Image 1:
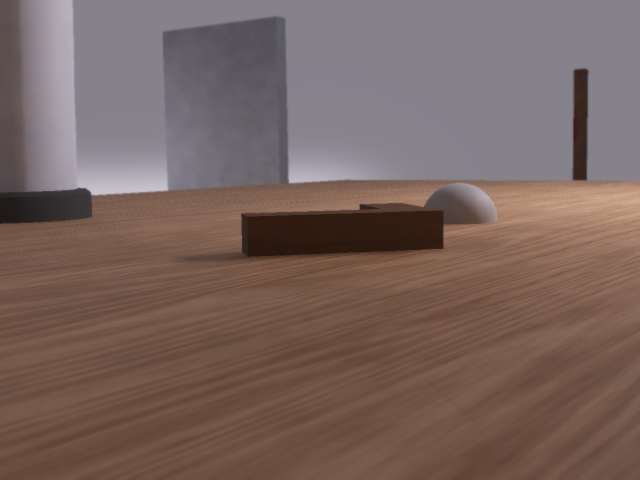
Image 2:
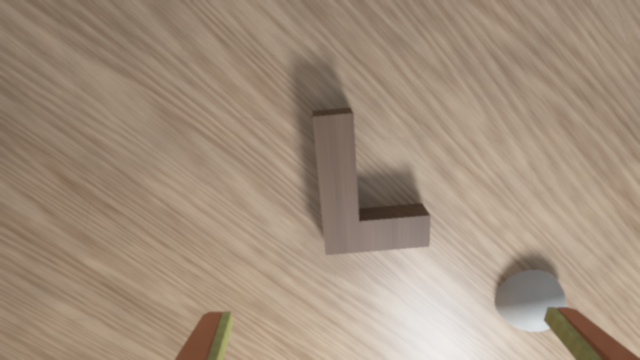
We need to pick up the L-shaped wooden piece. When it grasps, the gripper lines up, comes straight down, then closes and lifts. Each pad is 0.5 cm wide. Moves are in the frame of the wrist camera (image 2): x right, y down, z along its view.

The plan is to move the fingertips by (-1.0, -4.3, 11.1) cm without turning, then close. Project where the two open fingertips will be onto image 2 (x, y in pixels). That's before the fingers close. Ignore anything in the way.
(263, 166) and (404, 165)

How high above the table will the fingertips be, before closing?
0.7 cm

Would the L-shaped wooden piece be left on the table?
No.

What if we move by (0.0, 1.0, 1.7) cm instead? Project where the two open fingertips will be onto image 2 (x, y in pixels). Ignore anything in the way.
(246, 326) and (508, 322)

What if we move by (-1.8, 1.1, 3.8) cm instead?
(208, 306) and (428, 303)

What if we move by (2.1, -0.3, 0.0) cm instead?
(315, 305) and (626, 302)
